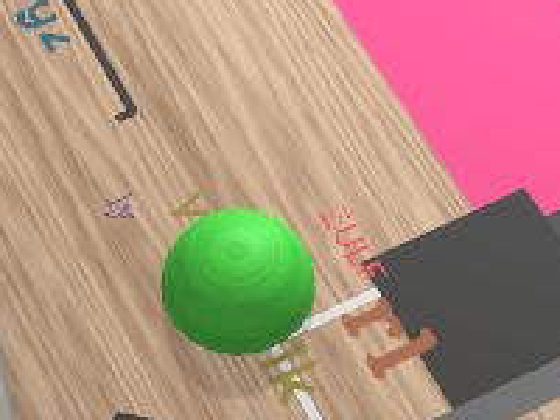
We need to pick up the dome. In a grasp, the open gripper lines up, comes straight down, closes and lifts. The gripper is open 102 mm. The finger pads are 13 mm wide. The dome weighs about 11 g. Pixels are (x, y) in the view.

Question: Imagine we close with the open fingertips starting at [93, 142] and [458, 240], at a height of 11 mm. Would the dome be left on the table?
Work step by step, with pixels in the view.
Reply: Way in: clear.
Between the pads: nothing. They close 1 mm to the side of it.
Answer: Yes.
